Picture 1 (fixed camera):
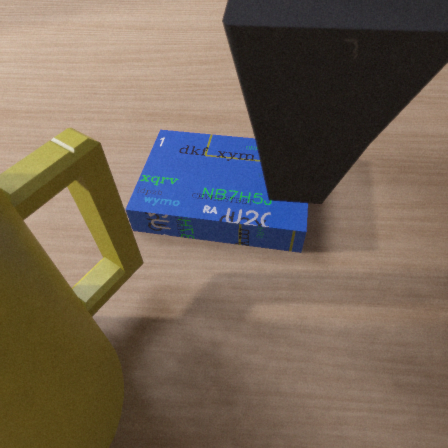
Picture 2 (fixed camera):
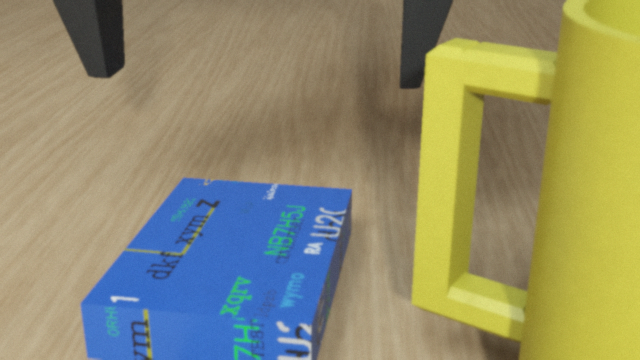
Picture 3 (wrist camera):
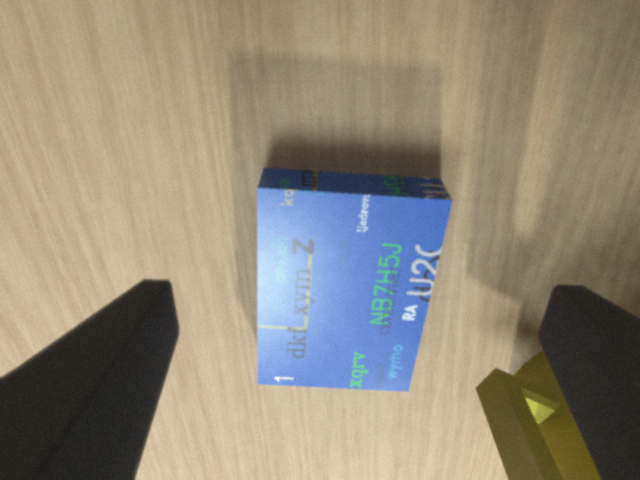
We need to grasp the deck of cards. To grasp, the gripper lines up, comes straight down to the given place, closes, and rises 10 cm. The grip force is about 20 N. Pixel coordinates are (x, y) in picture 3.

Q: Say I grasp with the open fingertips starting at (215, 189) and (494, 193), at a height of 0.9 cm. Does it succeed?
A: Yes.
